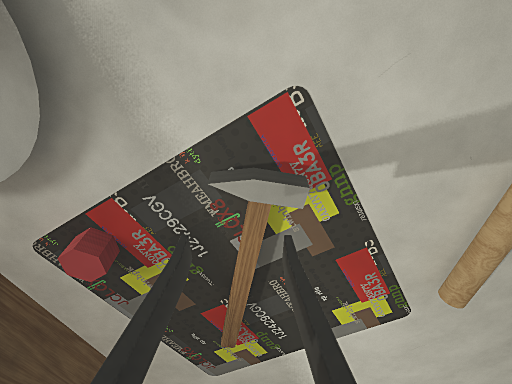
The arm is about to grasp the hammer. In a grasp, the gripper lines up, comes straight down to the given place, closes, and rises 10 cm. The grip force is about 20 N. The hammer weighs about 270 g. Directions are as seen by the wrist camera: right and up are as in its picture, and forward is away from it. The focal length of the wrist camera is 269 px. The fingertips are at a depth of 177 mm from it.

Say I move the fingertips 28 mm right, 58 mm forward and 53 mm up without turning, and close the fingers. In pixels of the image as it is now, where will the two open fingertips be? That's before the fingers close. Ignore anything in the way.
(238, 172) and (308, 173)

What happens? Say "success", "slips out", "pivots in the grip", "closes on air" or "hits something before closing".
hits something before closing

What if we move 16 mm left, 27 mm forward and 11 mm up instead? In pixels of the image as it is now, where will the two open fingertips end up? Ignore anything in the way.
(177, 225) and (257, 225)

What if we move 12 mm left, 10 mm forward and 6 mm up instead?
(176, 235) and (264, 236)
